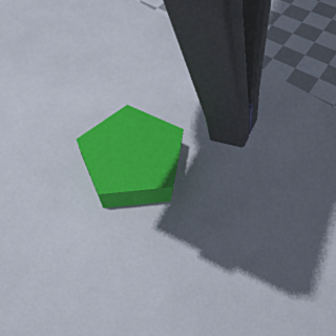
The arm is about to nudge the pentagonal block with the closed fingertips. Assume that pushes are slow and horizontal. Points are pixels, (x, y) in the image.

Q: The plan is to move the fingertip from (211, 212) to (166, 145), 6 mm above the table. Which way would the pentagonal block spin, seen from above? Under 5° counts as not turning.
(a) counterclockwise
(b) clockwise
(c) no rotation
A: a
